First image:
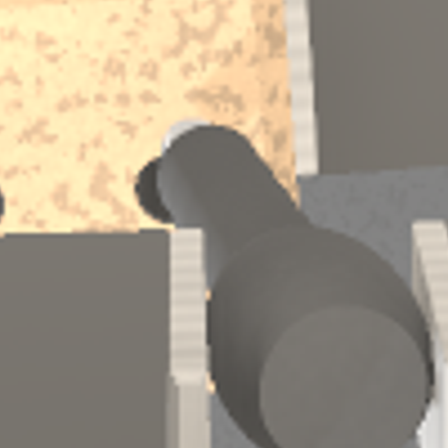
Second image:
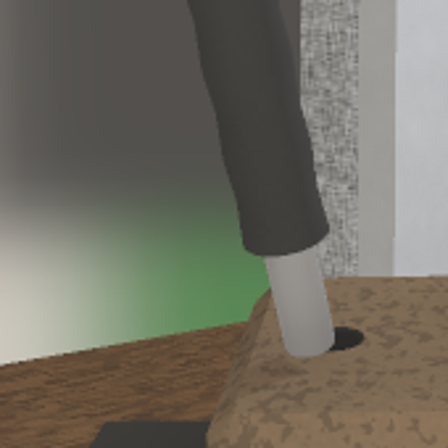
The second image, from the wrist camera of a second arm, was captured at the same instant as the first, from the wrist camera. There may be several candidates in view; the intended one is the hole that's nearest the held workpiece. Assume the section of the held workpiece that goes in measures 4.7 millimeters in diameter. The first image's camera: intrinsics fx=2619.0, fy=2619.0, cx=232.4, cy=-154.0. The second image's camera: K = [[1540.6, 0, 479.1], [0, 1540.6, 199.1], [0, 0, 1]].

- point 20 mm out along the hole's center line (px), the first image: (171, 287)
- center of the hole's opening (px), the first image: (172, 189)
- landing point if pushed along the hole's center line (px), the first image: (191, 142)
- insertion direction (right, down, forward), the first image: [-0.02, -0.22, 0.97]
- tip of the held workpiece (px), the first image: (191, 146)

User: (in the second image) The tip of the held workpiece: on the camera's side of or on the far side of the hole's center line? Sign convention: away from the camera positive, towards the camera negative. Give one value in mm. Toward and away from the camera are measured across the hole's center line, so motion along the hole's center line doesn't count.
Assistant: -3.5

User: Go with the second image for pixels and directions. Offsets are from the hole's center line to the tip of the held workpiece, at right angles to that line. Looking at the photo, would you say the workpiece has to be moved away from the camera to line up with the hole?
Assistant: Yes
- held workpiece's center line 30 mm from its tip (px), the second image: (243, 45)
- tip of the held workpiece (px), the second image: (310, 344)

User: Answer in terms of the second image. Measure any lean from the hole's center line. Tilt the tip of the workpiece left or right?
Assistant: Left

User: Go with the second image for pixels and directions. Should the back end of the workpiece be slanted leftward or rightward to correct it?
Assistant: It should be slanted rightward.
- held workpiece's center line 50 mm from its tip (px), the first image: (292, 307)
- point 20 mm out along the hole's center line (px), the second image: (324, 138)

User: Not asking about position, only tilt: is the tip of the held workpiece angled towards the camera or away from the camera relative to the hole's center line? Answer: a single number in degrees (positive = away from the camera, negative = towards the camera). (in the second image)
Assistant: 7
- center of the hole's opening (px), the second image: (334, 338)
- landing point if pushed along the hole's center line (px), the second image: (311, 355)

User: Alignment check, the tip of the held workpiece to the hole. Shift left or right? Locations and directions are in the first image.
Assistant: left

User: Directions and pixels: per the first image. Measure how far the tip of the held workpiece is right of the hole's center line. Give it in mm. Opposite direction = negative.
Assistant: 1.5
